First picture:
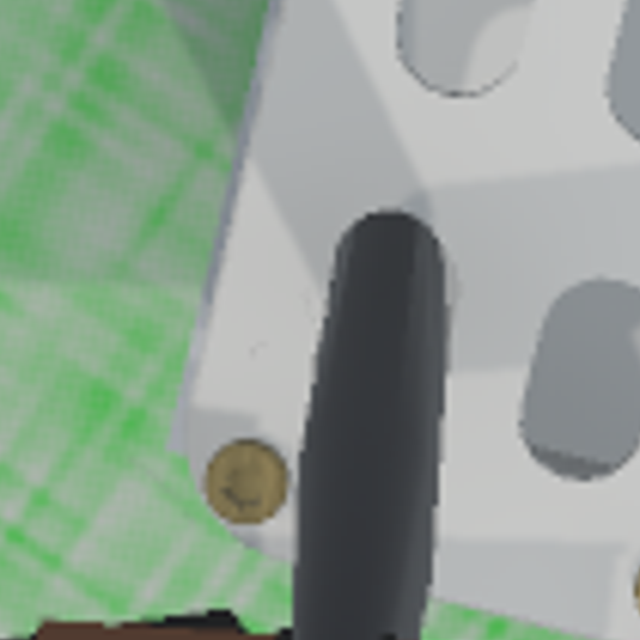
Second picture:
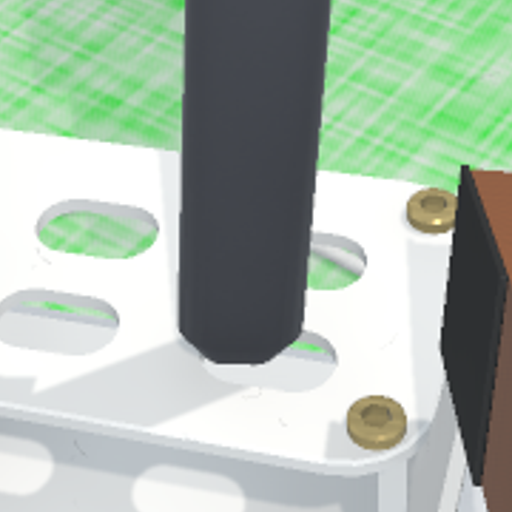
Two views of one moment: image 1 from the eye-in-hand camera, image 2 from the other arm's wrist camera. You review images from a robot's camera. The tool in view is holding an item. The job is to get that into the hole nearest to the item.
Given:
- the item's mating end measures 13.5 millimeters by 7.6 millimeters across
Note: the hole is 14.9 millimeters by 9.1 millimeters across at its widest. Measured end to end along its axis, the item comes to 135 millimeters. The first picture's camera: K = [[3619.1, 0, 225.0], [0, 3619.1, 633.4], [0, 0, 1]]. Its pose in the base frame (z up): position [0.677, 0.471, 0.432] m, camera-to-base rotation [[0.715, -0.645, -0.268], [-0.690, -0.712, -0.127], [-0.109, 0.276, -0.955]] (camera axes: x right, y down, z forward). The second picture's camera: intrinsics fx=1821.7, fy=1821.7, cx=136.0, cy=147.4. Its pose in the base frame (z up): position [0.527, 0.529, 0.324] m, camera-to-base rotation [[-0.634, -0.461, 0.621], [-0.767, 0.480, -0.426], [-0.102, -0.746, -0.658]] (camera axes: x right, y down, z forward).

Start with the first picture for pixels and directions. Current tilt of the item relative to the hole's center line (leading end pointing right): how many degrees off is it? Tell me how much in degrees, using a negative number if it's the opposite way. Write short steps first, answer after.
Leading end at (394, 287)
50 mm back along its center line: (364, 531)
If it were straight, that would be at (338, 445)
The difference has a component of 26.4 px right
At about 17.15 px/mm, that's 26.4 / 17.15 = 1.5 mm
Its rear end leans asin(1.5 / 50) = 2° that way, so its leading end points left
Final answer: -2
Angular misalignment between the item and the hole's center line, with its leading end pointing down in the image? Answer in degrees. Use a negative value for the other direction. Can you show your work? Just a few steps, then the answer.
Leading end at (394, 287)
50 mm back along its center line: (364, 531)
If it were straight, that would be at (338, 445)
The difference has a component of 85.8 px down in the image
At about 16.7 px/mm, that's 85.8 / 16.7 = 5.1 mm
Its rear end leans asin(5.1 / 50) = 6° that way, so its leading end points up in the image
Final answer: -6
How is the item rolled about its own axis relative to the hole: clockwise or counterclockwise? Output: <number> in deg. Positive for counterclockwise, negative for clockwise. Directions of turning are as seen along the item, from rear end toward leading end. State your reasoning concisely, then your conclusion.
Across its leading end, its midline runs from (362, 288) to (426, 285)
Matched to the hole, that would run from (362, 279) to (425, 294)
So it's rolled about 17° counterclockwise
Final answer: 17
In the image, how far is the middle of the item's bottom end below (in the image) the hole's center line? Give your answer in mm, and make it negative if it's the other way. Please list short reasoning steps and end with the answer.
Leading end at (394, 287), hole at (386, 329)
Gap along the axis ≈ 0.6 mm
Pushed straight in, it lands at (394, 285)
Its miss has a component of 43.6 px up in the image
Scale that way ≈ 13.79 px/mm
Offset = 43.6 / 13.79 = 3.2 mm
Final answer: -3.2
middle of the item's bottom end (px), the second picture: (238, 349)
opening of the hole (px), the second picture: (268, 356)
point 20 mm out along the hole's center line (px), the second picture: (257, 222)
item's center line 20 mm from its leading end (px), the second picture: (246, 212)
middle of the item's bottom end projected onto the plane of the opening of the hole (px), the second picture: (239, 352)
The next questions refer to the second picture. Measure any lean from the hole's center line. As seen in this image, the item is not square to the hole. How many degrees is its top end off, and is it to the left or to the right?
6 degrees, to the right
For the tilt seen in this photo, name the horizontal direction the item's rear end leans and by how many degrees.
Right, 6°
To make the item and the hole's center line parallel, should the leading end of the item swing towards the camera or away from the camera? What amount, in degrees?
1° away
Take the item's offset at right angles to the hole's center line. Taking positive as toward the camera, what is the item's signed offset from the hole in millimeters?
-0.8 mm
